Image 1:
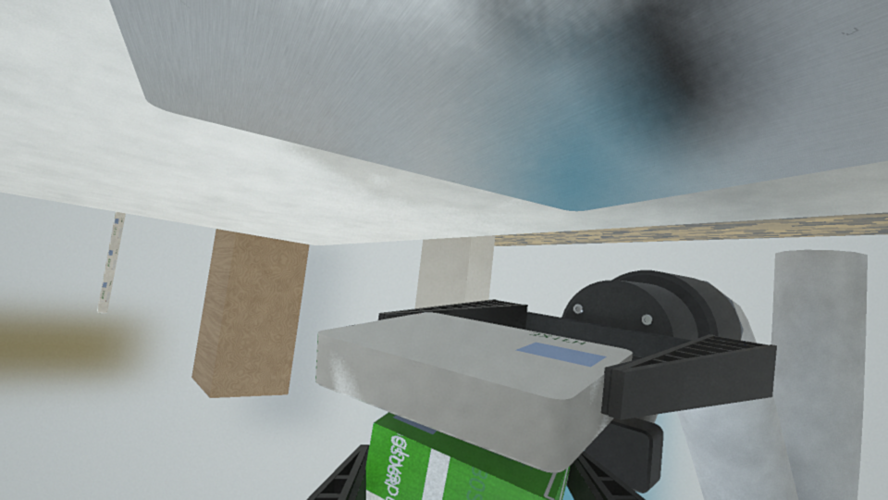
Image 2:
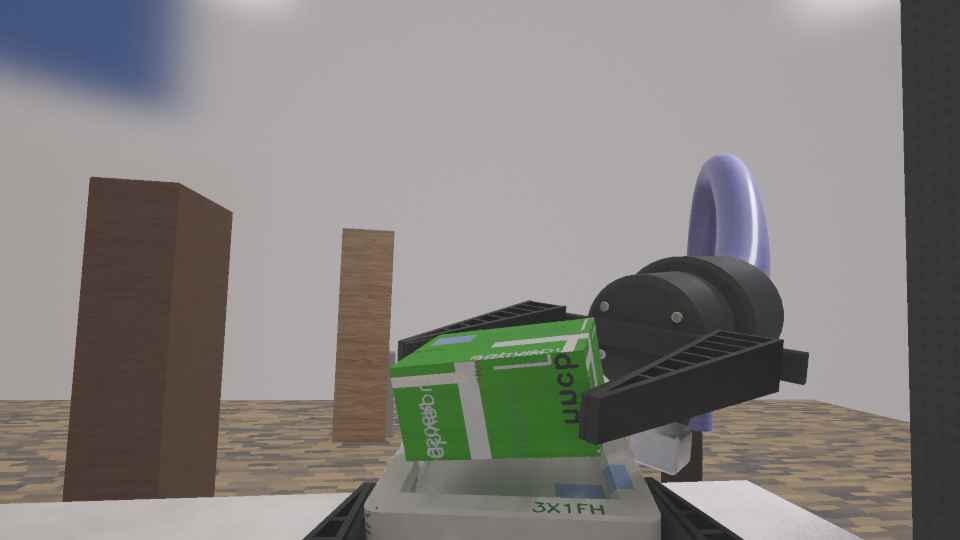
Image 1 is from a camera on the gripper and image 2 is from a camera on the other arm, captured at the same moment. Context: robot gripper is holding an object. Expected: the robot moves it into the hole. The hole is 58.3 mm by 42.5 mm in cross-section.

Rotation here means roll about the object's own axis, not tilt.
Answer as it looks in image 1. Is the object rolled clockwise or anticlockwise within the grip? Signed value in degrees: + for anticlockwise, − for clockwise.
-25
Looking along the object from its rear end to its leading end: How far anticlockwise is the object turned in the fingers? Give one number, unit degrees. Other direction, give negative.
25
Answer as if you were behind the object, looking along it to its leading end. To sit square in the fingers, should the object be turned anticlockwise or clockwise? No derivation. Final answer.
clockwise
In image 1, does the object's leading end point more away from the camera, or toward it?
toward
